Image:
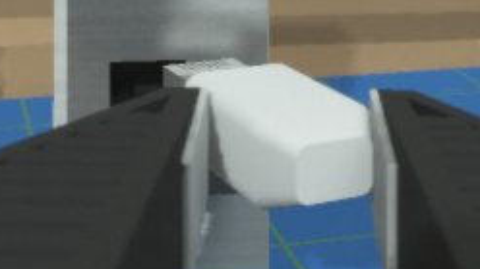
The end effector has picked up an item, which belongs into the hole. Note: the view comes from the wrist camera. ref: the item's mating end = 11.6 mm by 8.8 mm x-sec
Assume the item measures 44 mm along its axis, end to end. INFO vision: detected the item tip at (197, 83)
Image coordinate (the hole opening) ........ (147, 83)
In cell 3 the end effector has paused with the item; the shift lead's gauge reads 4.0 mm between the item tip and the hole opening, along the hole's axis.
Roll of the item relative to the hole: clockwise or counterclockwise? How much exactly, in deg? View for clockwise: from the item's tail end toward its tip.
0°
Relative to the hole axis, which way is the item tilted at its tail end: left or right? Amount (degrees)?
right, 18°
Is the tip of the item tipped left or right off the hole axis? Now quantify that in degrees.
left, 18°
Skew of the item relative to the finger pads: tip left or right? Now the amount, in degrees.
left, 27°
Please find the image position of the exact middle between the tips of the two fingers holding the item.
(288, 142)
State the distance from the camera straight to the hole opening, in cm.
19.6 cm
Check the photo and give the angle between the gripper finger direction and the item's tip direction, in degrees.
27°
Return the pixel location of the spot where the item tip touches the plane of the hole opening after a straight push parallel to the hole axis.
(195, 76)
